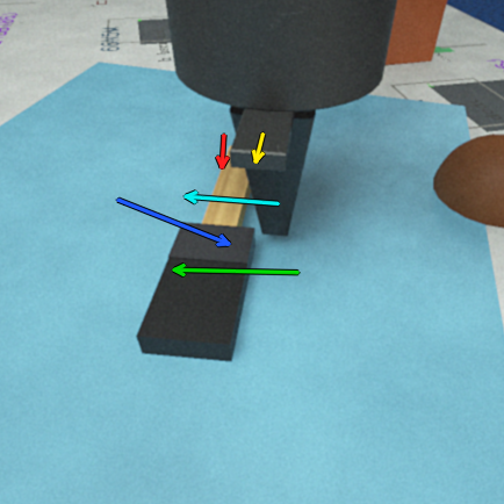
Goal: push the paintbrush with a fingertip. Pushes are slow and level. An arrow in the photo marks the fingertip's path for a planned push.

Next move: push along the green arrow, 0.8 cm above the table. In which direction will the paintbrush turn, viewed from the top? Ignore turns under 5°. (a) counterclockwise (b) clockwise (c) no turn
b
